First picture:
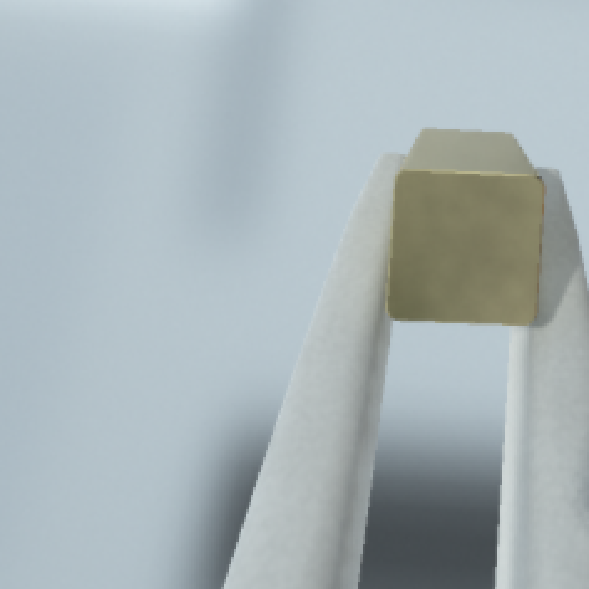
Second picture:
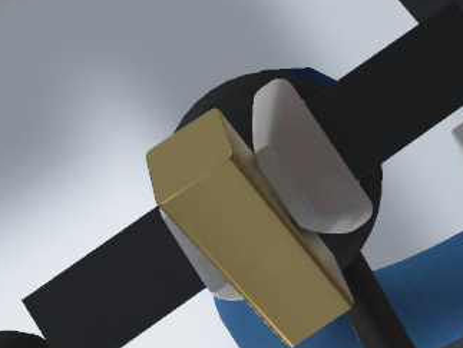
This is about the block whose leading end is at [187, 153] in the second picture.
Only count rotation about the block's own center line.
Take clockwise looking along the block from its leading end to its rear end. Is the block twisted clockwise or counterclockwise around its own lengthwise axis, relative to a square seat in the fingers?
clockwise
